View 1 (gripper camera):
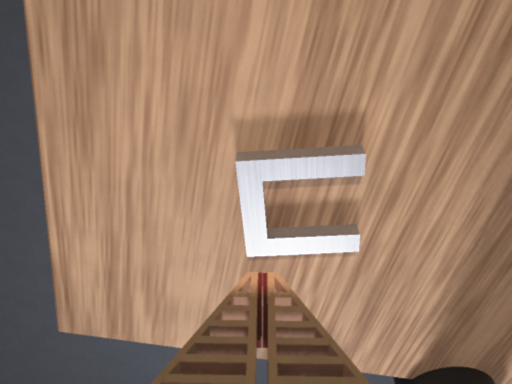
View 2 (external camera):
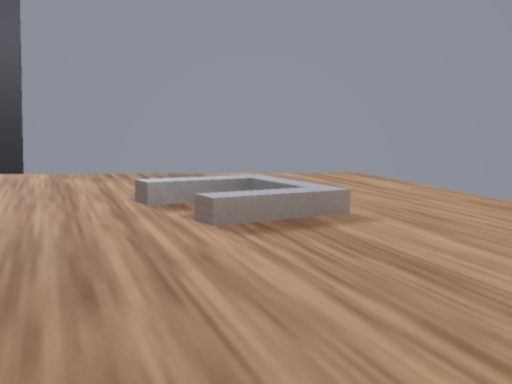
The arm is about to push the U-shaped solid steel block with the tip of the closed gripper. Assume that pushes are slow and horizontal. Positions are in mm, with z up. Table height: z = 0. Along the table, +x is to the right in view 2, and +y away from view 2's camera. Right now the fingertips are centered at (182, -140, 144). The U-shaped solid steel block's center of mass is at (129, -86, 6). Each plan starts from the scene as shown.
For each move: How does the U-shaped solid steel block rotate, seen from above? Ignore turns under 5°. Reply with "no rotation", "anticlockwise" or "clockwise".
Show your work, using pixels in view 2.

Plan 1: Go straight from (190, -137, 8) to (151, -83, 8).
Center of mass: (251, 194)
Path: (395, 210) to (295, 192)
Looking along the push, its line passes 20 mm right of the center of mass.
Pushing on the right turns it counterclockwise.
Answer: anticlockwise

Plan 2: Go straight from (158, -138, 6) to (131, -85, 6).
Center of mass: (251, 194)
Path: (319, 212) to (256, 194)
Looking along the push, its line passes 3 mm right of the center of mass.
That leaves almost no lever to turn it.
Answer: no rotation

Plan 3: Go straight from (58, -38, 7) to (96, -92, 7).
Center of mass: (251, 194)
Path: (132, 178) to (186, 191)
Looking along the push, its line passes 30 mm right of the center of mass.
Pushing on the right turns it counterclockwise.
Answer: anticlockwise

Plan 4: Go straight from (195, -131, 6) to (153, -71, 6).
Center of mass: (251, 194)
Path: (402, 212) to (297, 192)
Looking along the push, its line passes 29 mm right of the center of mass.
Pushing on the right turns it counterclockwise.
Answer: anticlockwise

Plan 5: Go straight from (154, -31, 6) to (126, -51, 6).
Center of mass: (251, 194)
Path: (294, 183) to (247, 185)
Looking along the push, its line passes 30 mm right of the center of mass.
Pushing on the right turns it counterclockwise.
Answer: anticlockwise

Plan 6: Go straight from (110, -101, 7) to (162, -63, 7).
Center of mass: (251, 194)
Path: (211, 195) to (313, 189)
Looking along the push, its line passes 1 mm right of the center of mass.
That leaves almost no lever to turn it.
Answer: no rotation
